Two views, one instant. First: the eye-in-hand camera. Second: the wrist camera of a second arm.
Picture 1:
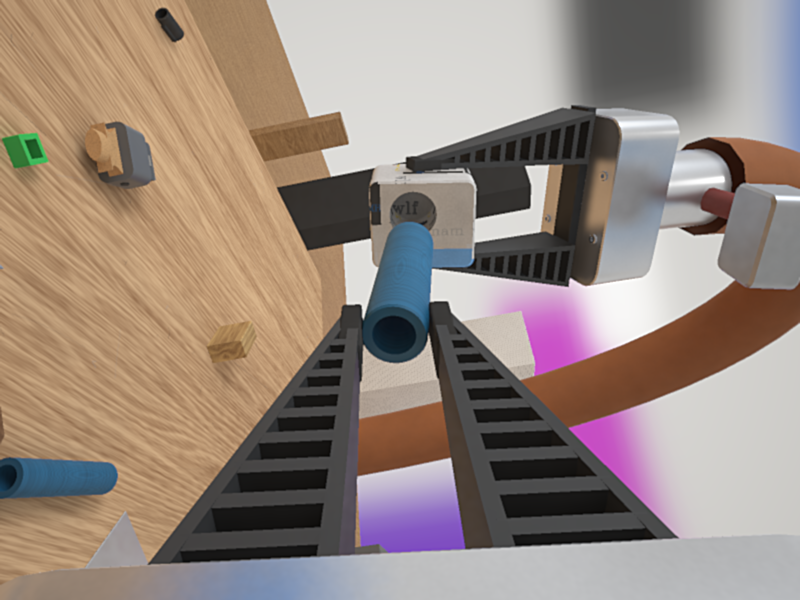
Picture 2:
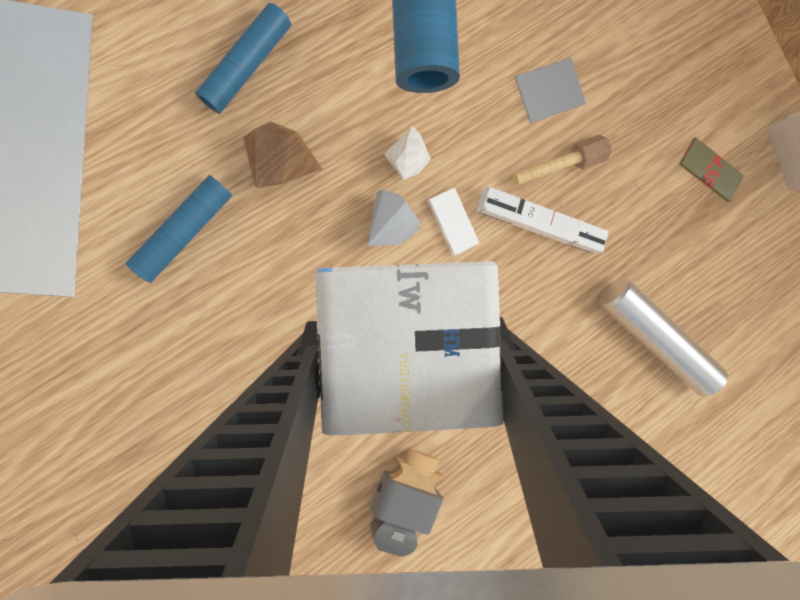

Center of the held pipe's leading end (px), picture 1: (409, 244)
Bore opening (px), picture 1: (413, 215)
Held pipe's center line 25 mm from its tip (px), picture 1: (405, 270)
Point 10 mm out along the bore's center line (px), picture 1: (413, 221)
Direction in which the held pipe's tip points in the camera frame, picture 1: [0.07, -0.43, 0.90]
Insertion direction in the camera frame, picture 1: [0.01, -0.43, 0.90]
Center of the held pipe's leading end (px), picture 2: (427, 79)
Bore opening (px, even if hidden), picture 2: (420, 268)
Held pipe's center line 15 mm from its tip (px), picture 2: (425, 27)
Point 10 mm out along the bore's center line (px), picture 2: (419, 232)
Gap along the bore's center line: 52.2 mm
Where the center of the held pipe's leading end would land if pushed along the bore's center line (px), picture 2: (435, 268)
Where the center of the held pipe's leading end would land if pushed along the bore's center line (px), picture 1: (409, 206)
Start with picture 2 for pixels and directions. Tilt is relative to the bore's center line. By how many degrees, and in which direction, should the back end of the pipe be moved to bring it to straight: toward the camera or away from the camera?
3°, toward the camera
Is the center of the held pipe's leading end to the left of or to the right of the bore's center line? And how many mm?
4.0 mm right
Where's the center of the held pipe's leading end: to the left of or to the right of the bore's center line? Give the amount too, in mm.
4.0 mm right
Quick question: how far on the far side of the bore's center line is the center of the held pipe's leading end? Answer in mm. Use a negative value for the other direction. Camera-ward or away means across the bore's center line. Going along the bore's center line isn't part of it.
2.0
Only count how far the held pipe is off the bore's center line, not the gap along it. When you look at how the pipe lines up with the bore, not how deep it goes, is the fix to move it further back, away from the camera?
No
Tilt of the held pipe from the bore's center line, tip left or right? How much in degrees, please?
0 degrees
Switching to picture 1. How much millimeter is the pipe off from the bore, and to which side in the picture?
1.6 mm to the left
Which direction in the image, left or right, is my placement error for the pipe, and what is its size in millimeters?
Left, 1.6 mm
